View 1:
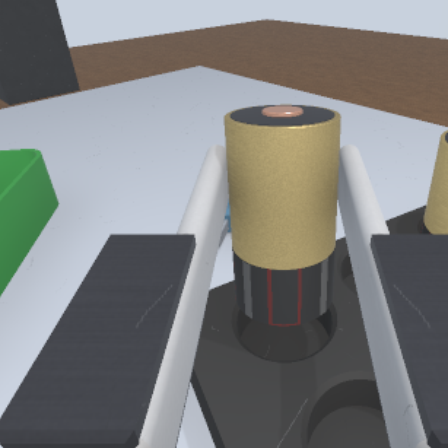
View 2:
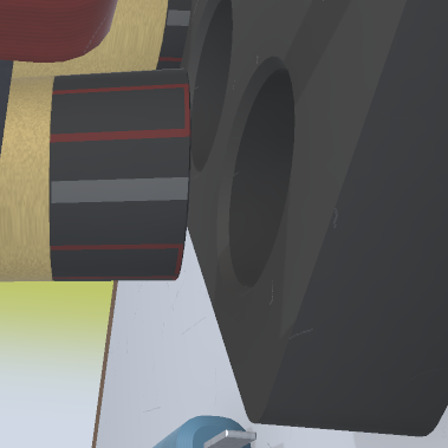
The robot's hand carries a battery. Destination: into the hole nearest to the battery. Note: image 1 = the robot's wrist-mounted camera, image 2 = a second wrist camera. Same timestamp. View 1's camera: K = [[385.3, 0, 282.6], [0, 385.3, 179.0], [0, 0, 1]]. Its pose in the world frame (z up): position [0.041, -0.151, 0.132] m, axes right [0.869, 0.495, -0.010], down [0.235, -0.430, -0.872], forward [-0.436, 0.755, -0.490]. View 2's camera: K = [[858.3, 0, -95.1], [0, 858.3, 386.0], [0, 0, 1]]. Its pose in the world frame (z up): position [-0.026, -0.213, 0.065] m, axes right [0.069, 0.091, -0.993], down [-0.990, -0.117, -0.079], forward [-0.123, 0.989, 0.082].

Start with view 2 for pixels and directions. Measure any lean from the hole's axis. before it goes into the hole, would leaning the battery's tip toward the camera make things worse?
yes
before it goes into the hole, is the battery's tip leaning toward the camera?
yes
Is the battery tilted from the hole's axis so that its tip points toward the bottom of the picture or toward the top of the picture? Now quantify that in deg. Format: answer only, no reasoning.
5° up
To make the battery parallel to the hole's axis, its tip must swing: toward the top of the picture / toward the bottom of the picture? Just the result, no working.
down
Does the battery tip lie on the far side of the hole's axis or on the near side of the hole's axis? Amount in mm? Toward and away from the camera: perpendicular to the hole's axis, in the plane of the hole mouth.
0 mm
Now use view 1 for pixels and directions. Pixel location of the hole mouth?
(284, 315)
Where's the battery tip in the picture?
(284, 292)
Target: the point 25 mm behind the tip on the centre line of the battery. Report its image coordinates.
(283, 226)
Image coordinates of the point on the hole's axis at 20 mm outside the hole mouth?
(283, 272)
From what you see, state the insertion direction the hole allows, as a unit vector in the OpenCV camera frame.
[0.01, 0.87, 0.49]
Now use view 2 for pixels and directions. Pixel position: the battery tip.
(181, 177)
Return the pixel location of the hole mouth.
(250, 180)
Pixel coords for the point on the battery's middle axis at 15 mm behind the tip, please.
(86, 180)
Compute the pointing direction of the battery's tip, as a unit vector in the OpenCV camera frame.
[0.98, 0.02, -0.22]
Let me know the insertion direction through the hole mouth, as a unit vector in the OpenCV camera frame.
[0.99, 0.08, -0.08]
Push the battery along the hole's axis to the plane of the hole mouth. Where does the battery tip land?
(250, 181)
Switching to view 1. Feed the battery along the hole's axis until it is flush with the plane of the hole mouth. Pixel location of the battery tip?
(284, 314)
